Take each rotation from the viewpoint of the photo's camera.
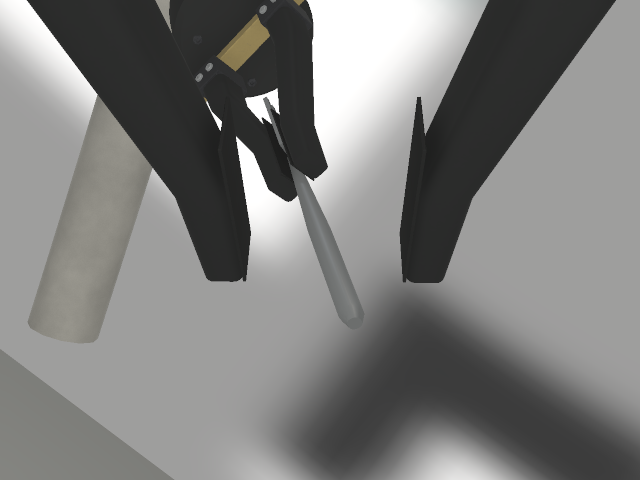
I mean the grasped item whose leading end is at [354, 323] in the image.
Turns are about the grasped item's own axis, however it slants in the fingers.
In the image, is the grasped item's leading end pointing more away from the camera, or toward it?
Toward
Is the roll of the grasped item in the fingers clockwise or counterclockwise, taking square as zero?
Clockwise
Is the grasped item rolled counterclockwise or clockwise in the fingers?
Clockwise
